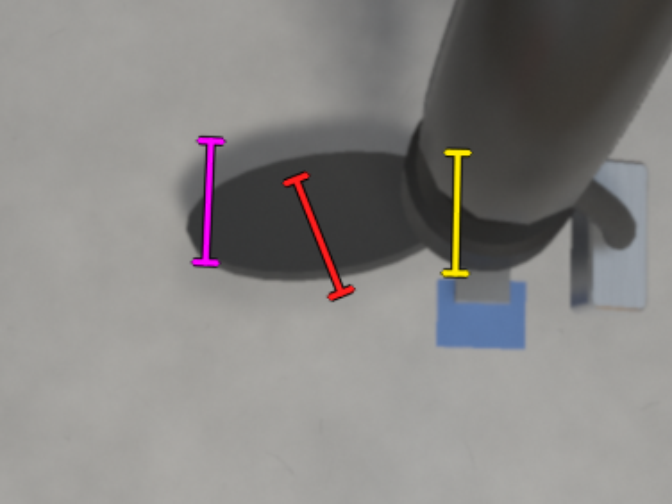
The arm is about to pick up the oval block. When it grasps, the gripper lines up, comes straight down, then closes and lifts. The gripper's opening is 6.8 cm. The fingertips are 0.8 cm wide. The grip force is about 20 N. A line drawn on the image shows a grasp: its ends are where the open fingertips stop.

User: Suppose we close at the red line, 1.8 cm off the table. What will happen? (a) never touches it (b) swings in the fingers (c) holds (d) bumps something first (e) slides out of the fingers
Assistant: d
